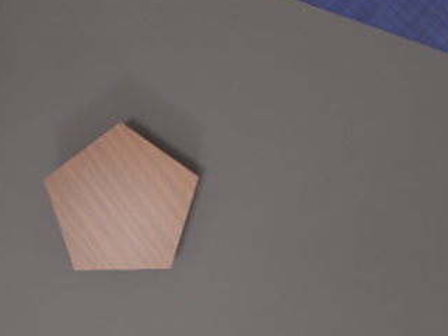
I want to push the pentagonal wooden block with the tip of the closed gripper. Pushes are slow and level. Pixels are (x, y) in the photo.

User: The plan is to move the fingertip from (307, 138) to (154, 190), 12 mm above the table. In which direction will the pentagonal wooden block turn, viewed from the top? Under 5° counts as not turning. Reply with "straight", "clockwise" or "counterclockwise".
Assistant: straight
